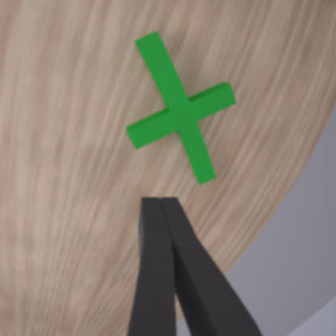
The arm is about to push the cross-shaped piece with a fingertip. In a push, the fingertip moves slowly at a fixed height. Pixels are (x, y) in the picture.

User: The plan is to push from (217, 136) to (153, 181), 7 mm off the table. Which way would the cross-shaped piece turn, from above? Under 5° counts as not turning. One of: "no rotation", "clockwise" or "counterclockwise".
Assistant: clockwise
